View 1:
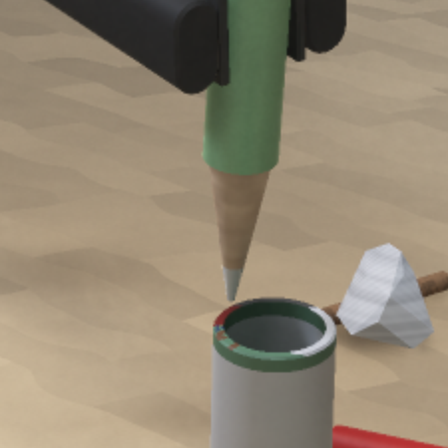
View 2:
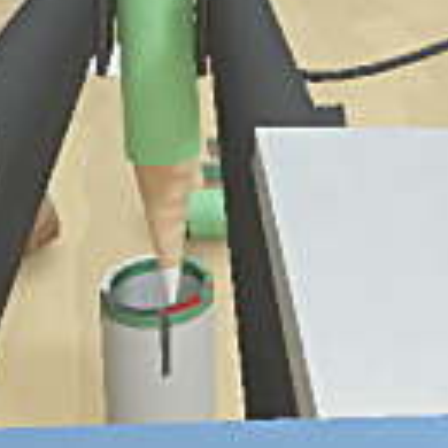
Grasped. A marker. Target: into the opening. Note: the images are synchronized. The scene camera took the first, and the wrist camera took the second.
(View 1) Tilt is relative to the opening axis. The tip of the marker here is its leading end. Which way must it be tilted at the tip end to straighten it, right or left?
right
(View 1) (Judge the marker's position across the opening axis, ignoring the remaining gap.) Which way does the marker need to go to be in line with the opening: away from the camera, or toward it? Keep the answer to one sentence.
It needs to go toward the camera.
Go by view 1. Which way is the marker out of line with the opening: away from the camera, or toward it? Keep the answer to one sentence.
It is out of line away from the camera.
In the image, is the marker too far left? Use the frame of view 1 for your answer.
Yes
